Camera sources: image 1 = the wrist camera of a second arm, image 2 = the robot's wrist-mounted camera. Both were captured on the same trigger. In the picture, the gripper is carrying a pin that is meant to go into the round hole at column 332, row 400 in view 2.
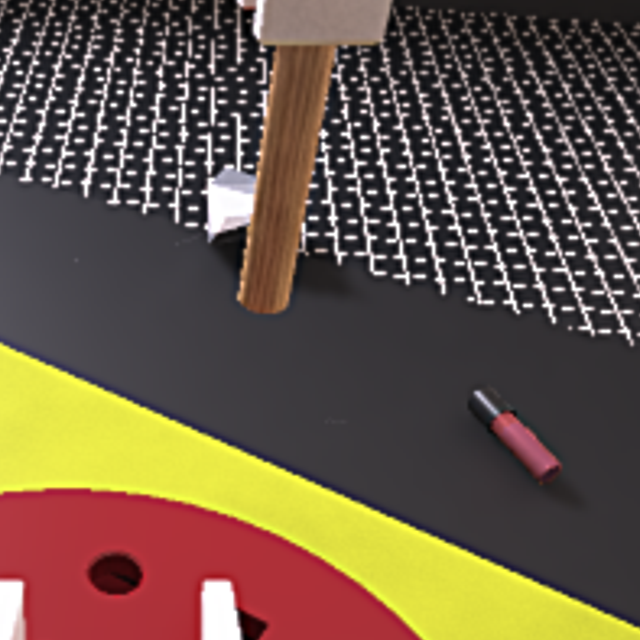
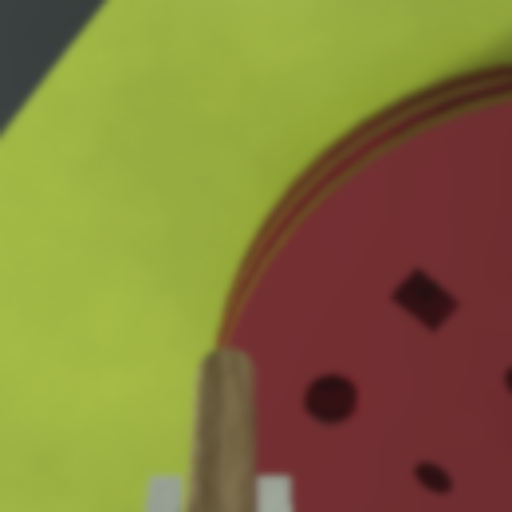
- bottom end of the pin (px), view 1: x=263, y=299
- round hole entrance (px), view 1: x=116, y=572
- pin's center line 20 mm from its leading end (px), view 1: x=280, y=196
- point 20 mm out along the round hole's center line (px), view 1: x=120, y=498
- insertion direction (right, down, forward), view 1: [-0.05, 0.72, 0.69]
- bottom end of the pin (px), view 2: x=225, y=374
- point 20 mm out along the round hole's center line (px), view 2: x=338, y=447
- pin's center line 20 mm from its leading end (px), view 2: x=223, y=434
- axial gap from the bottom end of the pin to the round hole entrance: 48.5 mm
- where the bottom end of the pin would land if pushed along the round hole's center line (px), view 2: x=231, y=268
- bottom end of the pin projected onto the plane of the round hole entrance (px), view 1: x=231, y=495
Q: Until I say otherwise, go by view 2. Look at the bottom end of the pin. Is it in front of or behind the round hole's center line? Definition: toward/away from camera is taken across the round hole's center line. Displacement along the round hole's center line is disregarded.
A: in front
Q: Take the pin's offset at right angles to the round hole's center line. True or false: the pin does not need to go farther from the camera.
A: False
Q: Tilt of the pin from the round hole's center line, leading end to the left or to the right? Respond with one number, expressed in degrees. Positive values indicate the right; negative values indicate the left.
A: -1
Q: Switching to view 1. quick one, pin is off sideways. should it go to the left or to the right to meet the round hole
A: to the left
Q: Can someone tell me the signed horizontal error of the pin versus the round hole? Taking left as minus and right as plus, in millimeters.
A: +20.7 mm
